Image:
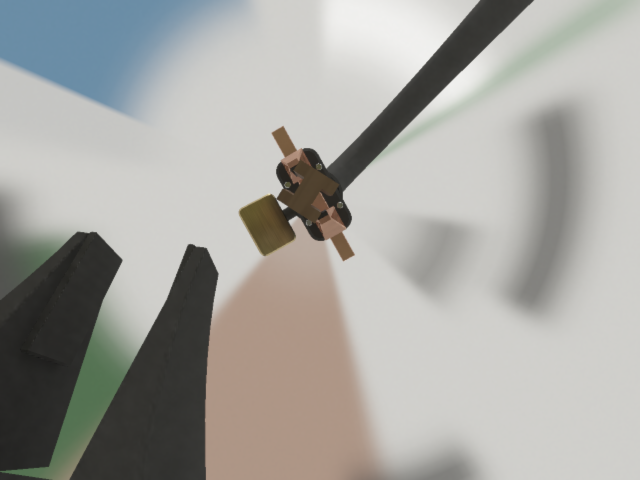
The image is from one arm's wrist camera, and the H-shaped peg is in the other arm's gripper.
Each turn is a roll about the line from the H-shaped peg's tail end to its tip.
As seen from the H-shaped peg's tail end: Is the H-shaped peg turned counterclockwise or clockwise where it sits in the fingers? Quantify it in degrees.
28 degrees clockwise
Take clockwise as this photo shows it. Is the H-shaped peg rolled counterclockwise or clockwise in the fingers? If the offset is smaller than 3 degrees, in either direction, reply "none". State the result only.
counterclockwise
